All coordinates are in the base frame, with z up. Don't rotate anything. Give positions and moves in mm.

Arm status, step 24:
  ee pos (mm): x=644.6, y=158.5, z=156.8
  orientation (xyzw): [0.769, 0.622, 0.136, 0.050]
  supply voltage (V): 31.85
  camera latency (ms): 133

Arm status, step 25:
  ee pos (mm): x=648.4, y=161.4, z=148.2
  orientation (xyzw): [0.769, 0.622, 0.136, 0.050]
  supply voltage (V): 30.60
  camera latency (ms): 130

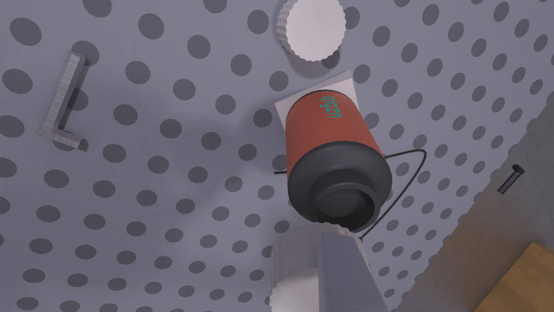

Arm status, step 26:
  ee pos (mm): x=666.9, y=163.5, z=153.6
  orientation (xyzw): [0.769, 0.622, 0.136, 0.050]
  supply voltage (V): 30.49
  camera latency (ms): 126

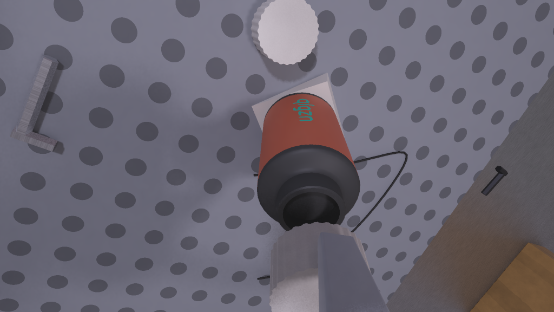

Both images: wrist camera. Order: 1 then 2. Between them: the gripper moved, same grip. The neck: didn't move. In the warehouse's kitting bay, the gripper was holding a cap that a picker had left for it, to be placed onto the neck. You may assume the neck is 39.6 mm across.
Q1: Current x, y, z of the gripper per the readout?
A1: x=666.9, y=163.5, z=153.6
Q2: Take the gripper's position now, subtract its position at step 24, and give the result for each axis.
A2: x=22.3, y=5.0, z=-3.2
